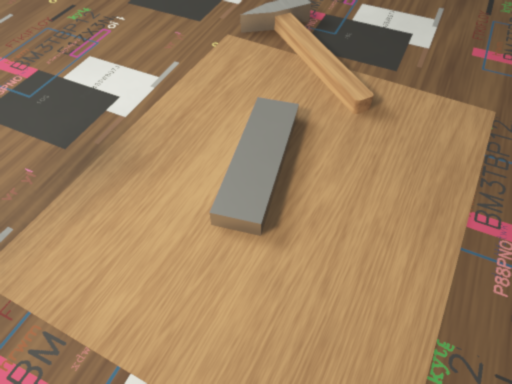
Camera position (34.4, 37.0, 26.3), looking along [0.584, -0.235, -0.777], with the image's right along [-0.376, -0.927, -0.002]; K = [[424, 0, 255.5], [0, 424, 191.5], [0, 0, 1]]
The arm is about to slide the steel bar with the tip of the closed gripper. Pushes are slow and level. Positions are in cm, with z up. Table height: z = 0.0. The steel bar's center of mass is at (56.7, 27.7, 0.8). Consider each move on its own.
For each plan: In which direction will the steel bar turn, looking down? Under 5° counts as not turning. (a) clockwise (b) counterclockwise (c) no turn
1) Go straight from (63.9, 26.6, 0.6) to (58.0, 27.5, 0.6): a
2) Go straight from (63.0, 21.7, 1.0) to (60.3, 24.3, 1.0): c
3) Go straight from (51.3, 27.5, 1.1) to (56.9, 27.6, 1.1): a
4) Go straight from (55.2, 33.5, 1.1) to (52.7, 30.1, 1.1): b
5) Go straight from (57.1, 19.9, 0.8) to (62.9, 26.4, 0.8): b
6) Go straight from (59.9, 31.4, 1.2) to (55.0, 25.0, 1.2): a
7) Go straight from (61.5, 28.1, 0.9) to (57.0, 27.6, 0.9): a
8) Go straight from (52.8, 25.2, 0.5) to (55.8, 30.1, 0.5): a
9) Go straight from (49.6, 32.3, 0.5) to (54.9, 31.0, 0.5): a
